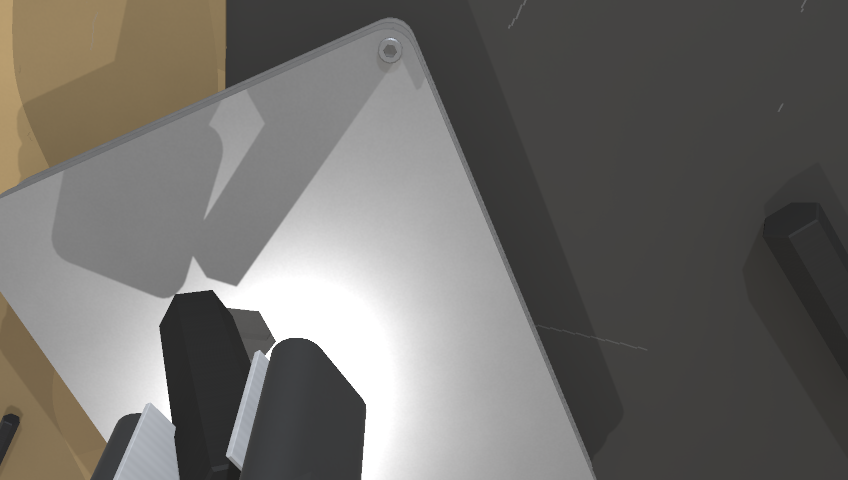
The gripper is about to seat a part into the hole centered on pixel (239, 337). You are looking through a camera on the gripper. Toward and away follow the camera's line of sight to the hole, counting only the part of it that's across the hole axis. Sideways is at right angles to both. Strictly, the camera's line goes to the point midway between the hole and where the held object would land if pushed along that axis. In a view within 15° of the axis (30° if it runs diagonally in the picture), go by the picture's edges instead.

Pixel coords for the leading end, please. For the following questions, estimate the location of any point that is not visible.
(196, 320)

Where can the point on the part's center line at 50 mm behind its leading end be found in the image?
(220, 411)

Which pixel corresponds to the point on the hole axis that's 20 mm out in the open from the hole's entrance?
(222, 375)

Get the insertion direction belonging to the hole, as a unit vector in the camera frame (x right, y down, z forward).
[0.00, -0.37, 0.93]

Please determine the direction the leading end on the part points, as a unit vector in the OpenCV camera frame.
[-0.36, -0.27, 0.89]

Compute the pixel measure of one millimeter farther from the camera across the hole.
3.0

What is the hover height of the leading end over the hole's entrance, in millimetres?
15 mm

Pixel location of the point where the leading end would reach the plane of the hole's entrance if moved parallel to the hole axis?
(211, 294)

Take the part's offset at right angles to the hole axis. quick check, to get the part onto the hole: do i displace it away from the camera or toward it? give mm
away from the camera, 9 mm

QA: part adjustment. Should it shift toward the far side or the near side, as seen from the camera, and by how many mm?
Far side, 9 mm

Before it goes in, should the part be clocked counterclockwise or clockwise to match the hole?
clockwise

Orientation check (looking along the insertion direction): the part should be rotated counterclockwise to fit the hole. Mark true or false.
False

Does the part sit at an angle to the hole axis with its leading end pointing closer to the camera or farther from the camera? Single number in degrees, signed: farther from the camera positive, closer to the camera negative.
15

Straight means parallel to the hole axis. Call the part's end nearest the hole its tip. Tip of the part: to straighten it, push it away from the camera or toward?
Toward

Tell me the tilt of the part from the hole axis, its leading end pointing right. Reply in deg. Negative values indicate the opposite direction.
-16

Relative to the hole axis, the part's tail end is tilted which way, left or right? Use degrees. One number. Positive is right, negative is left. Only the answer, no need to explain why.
16
